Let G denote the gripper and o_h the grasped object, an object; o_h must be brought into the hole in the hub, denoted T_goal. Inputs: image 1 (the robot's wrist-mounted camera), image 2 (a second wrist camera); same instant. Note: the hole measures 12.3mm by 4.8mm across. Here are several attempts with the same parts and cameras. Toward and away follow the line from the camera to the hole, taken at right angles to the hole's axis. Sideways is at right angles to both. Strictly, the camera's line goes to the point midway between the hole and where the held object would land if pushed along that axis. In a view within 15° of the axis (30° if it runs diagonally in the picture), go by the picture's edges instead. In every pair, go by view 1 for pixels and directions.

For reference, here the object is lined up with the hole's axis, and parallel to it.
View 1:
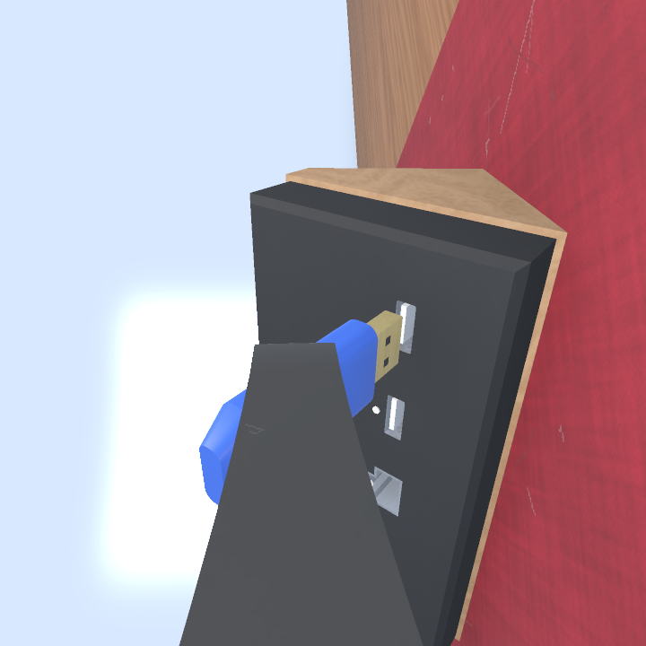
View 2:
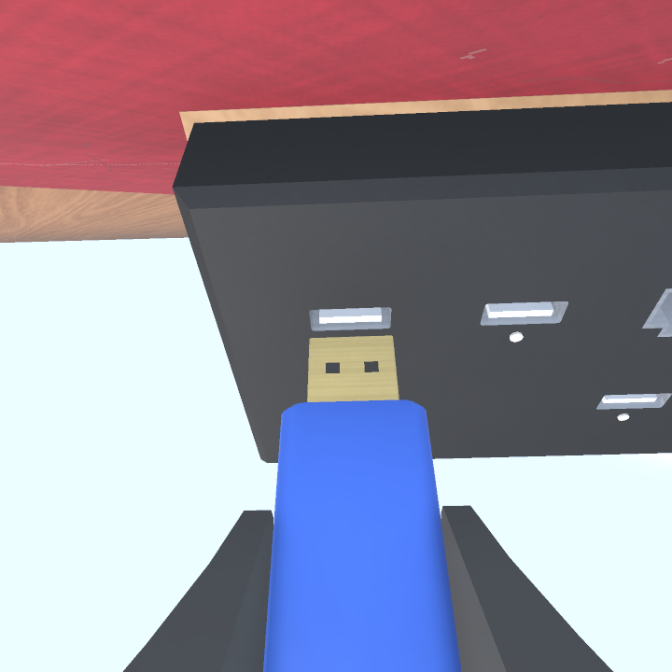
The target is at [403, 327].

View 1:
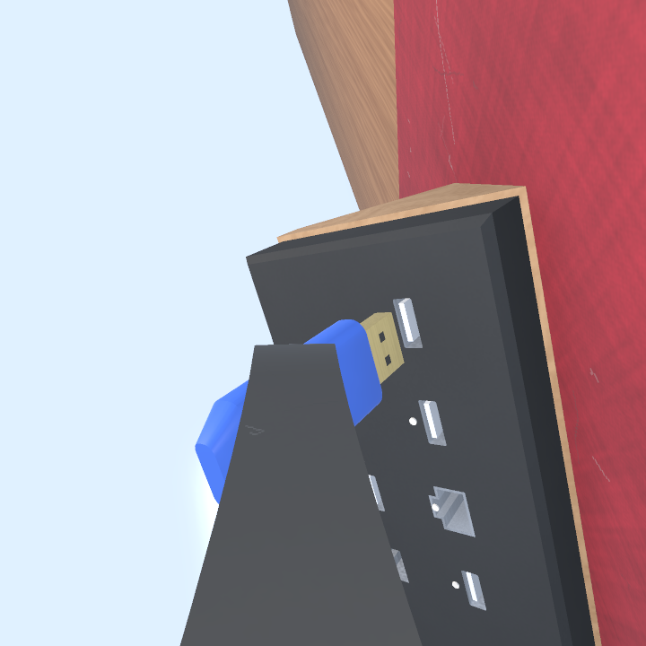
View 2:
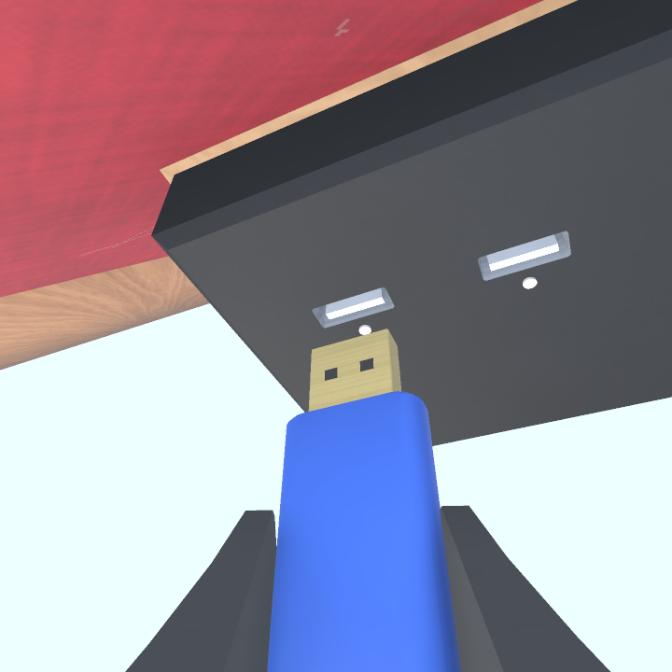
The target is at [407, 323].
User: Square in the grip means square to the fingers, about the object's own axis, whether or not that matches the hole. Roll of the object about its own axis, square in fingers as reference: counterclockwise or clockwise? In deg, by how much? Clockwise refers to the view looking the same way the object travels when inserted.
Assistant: Counterclockwise, 21.2 degrees
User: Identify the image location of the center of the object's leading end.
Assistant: [389, 337]
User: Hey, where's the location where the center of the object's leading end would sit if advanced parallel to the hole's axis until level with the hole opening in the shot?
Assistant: [407, 323]
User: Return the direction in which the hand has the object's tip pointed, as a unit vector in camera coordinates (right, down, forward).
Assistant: [0.60, -0.38, 0.70]

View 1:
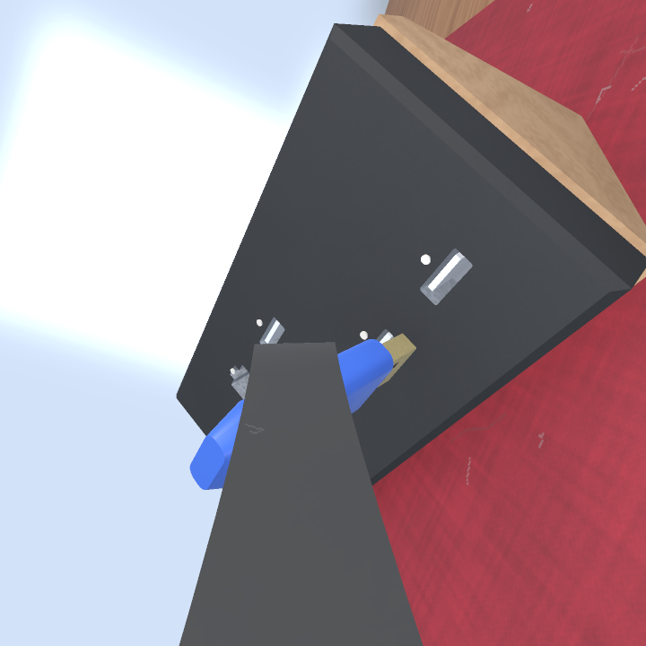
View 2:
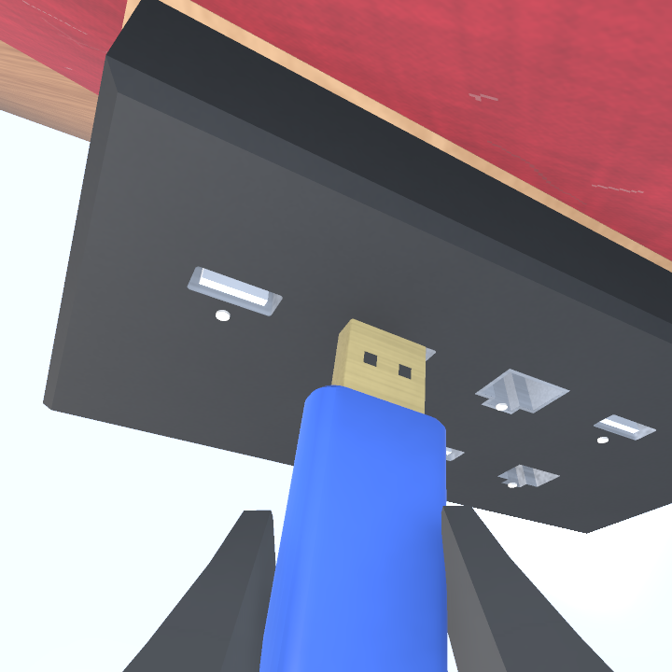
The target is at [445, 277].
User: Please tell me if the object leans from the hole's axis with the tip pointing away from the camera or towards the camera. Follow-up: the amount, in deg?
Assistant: Away, 3.9 degrees
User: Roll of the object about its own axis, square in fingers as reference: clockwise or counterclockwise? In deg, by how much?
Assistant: Clockwise, 27.1 degrees
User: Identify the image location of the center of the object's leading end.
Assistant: [395, 357]
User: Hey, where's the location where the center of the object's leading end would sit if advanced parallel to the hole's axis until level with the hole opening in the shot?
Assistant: [402, 352]
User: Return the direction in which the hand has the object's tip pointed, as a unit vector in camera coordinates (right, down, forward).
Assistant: [0.65, -0.26, 0.72]

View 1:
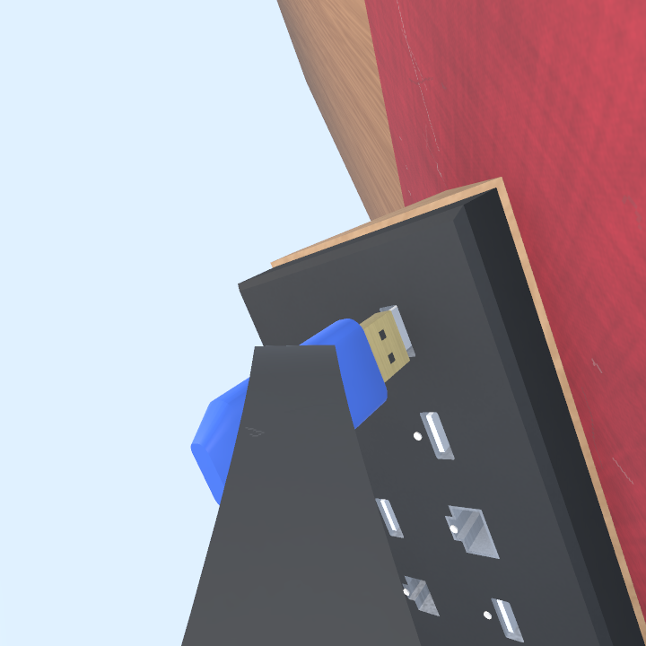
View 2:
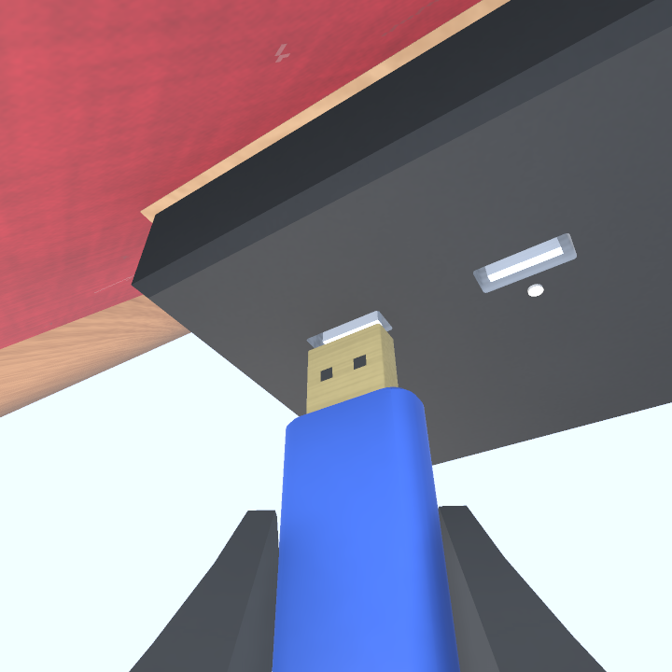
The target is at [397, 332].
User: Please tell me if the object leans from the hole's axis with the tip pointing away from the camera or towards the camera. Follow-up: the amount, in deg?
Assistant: Towards, 0.3 degrees
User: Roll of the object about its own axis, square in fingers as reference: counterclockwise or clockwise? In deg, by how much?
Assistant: Counterclockwise, 29.0 degrees
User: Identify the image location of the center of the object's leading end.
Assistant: [392, 336]
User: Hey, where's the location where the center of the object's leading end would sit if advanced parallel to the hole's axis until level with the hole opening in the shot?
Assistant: [397, 332]
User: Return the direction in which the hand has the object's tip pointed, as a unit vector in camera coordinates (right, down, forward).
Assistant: [0.62, -0.39, 0.68]
